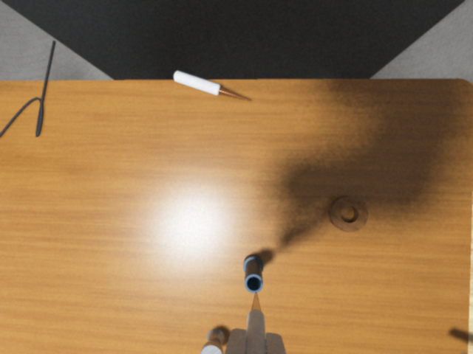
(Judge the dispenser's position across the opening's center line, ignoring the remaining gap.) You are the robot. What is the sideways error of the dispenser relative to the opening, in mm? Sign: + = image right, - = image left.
+2 mm
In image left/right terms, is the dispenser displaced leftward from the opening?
No
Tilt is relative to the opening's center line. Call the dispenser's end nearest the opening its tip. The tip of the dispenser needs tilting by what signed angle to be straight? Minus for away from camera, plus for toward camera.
+3°
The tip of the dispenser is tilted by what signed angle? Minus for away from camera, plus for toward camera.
-3°
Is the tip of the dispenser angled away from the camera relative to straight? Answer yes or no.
yes
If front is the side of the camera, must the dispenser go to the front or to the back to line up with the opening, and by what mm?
To the front, 1 mm.
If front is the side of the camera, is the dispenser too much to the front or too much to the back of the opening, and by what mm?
Too much to the back, 1 mm.
